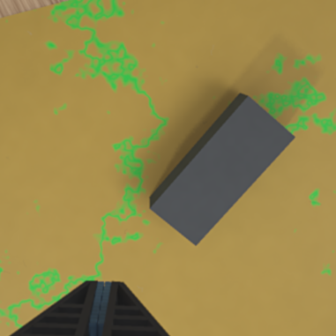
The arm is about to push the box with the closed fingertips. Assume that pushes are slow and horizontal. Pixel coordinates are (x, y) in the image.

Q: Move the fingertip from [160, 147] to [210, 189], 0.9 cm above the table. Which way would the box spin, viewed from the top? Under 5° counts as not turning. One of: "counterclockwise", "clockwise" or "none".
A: counterclockwise
